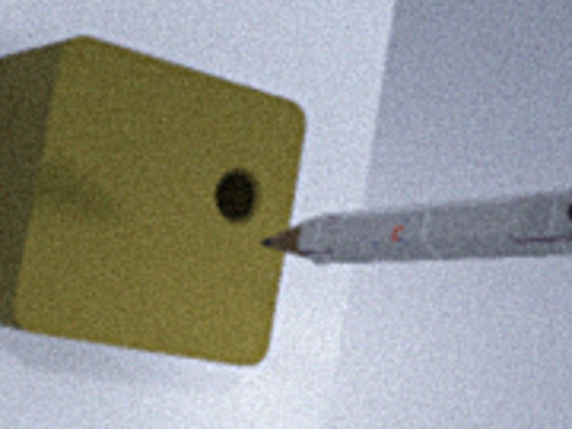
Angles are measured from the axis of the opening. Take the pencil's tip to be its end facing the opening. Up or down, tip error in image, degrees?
Down 4°
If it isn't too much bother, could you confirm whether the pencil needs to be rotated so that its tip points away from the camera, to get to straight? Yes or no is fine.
No
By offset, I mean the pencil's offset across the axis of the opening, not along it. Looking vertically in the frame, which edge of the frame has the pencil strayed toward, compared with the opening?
The bottom edge
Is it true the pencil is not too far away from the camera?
Yes
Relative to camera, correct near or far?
Far
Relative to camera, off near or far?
Near
